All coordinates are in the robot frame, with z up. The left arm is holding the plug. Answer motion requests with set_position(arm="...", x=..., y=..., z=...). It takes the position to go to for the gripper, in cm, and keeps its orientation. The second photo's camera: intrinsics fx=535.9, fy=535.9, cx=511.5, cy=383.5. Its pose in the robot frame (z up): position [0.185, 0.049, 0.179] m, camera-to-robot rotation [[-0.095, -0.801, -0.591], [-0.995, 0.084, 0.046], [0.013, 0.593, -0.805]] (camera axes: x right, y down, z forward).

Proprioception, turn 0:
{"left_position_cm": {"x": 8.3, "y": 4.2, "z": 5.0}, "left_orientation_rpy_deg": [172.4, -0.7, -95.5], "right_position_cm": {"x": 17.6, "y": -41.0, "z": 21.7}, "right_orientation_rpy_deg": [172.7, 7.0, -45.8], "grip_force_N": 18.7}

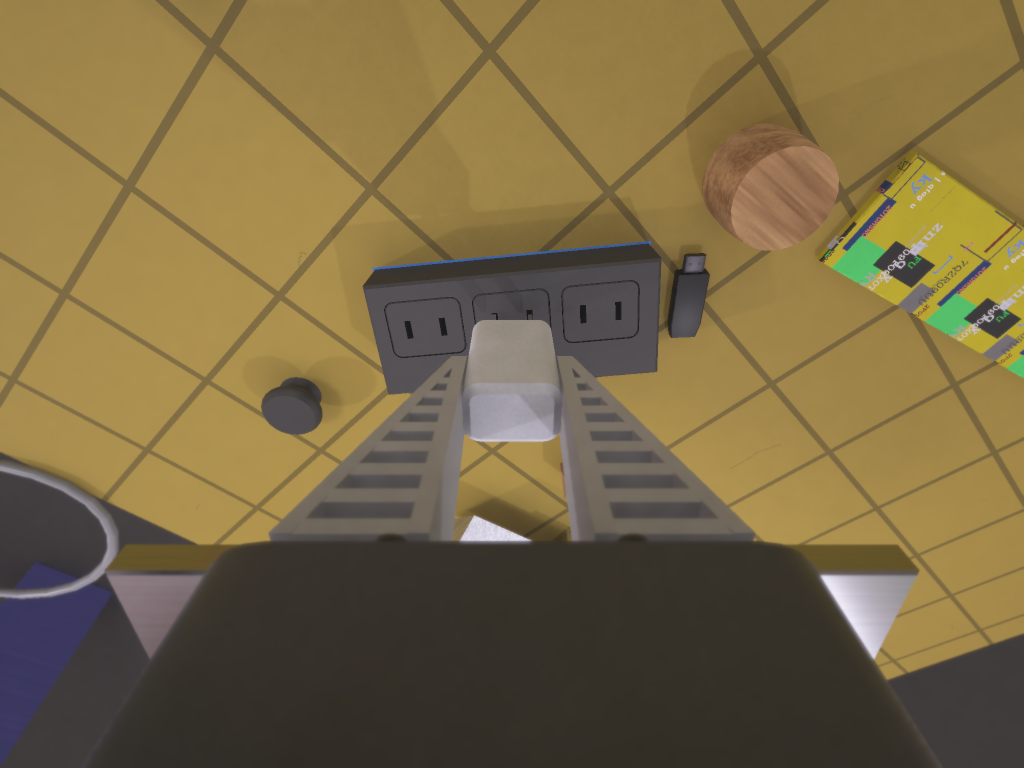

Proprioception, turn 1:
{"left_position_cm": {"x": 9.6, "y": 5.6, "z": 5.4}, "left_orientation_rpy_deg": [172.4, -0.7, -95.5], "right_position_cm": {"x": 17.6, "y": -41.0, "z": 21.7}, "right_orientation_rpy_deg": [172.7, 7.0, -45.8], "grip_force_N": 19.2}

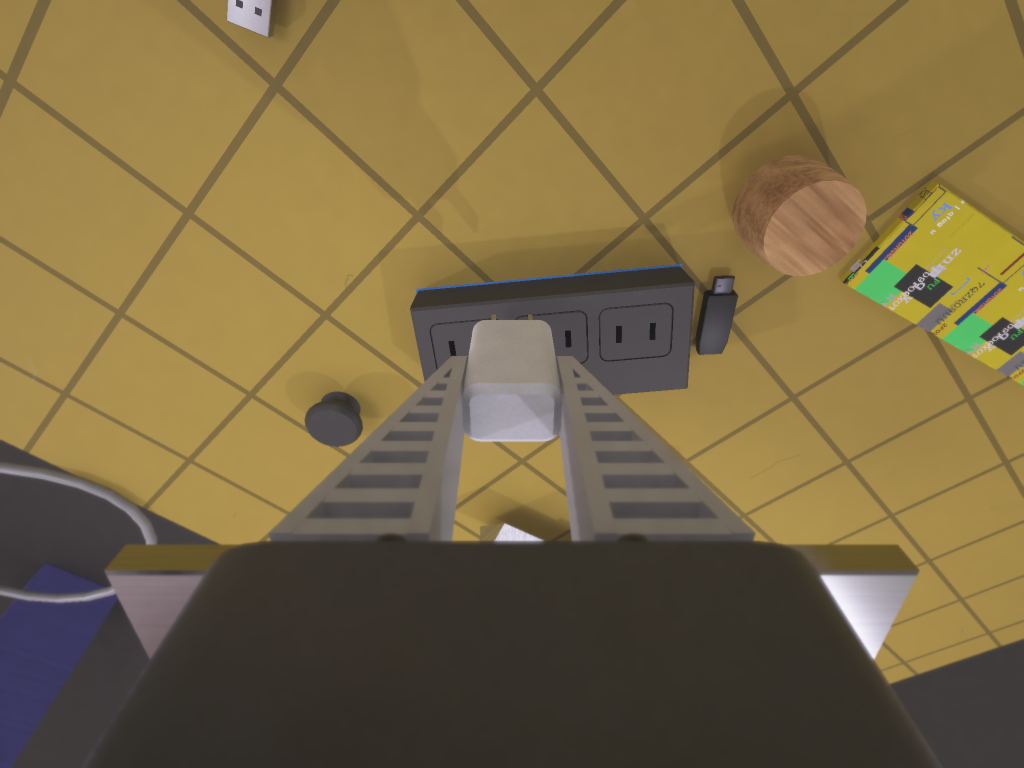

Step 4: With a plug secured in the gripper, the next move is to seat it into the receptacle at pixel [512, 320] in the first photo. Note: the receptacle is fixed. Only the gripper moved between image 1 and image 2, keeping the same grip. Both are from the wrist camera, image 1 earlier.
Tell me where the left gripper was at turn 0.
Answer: {"x": 8.3, "y": 4.2, "z": 5.0}
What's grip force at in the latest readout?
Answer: 19.2 N
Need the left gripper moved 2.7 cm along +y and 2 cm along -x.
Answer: set_position(arm="left", x=7.6, y=8.3, z=5.4)
